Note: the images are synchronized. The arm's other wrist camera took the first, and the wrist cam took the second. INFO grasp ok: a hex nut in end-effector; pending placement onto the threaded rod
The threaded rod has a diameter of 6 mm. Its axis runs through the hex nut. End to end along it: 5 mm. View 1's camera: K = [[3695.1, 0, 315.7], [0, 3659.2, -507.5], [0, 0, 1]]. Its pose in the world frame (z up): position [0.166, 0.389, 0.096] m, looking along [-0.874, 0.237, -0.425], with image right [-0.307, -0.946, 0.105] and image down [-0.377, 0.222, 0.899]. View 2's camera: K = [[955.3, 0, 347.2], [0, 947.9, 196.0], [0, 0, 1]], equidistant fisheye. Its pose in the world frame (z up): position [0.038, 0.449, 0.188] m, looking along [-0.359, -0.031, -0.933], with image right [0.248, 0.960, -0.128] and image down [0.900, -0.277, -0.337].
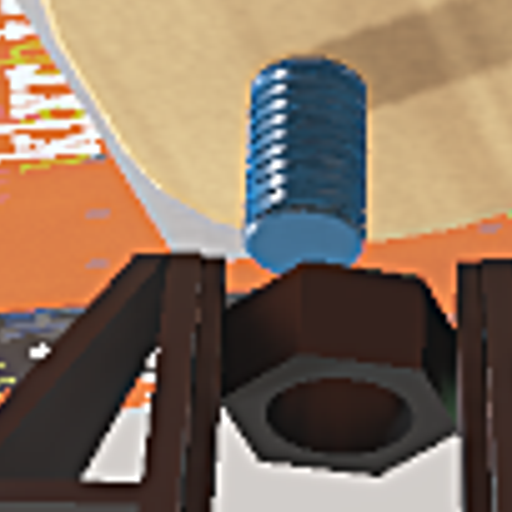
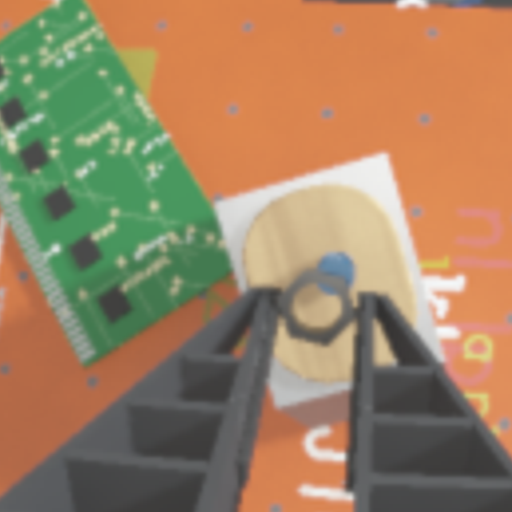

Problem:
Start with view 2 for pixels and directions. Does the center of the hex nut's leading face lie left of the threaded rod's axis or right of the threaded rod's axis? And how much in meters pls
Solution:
left, 0.0021 m
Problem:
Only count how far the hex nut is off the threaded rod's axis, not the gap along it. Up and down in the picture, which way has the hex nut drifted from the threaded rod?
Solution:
Down
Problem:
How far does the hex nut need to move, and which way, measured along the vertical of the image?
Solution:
3.2 mm toward the top
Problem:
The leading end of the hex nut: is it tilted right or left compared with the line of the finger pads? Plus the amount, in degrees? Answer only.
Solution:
left, 1 deg
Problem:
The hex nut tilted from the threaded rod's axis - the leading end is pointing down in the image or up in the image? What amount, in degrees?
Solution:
down, 2 deg
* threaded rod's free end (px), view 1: [304, 246]
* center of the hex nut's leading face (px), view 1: [342, 319]
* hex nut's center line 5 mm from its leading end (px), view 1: [339, 415]
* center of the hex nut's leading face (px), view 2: [317, 304]
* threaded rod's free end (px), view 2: [334, 276]
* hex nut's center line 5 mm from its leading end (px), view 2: [316, 308]
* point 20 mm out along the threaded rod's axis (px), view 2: [328, 295]
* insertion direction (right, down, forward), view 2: [0.02, -0.04, 1.00]
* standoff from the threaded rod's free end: 0.0064 m
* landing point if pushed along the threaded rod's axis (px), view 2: [320, 297]
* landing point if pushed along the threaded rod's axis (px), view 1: [345, 205]
